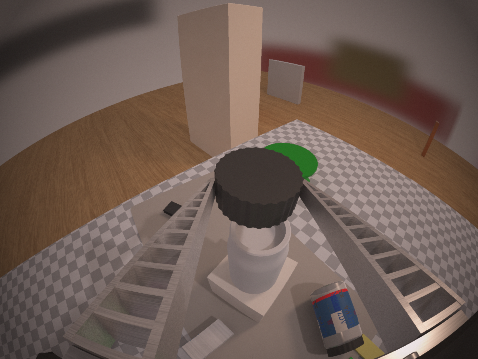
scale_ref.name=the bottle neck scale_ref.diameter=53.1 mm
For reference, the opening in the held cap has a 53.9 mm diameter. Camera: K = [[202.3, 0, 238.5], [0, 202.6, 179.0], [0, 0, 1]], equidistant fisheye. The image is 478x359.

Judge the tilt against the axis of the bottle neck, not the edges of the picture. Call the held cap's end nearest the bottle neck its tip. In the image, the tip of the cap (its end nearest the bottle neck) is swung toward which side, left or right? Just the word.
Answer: left
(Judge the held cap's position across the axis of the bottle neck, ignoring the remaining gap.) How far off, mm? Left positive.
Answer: 6.2 mm
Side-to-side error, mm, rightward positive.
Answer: -6.2 mm
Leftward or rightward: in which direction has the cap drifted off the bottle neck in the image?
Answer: Leftward
